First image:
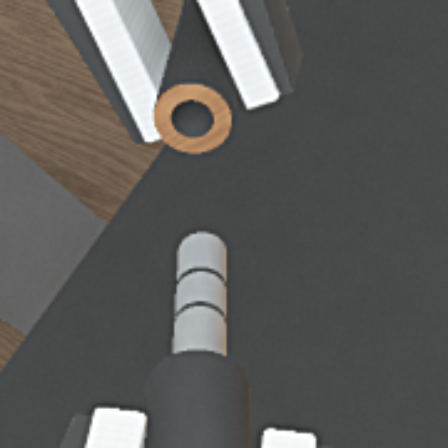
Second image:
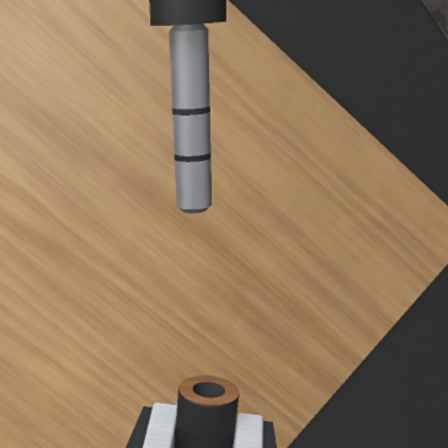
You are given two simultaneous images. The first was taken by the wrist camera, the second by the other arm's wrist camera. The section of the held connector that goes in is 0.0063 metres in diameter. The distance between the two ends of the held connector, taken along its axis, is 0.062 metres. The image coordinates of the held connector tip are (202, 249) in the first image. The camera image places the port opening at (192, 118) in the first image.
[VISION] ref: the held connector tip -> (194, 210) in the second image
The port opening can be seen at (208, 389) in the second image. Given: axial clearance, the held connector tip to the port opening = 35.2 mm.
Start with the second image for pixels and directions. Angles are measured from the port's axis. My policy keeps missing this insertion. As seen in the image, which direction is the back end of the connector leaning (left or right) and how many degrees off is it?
Left, 6 degrees

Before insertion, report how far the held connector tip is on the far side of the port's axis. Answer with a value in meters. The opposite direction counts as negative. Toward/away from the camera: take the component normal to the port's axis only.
0.002

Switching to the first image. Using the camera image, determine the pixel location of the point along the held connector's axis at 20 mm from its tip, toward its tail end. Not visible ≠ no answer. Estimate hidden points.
(199, 339)

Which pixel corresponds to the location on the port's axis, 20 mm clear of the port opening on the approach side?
(175, 190)

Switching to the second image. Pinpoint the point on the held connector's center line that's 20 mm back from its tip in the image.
(190, 90)

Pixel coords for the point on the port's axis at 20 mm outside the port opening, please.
(217, 295)

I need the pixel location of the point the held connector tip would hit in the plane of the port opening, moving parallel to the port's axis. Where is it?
(181, 383)

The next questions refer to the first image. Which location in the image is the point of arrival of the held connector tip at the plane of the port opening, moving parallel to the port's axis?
(229, 114)
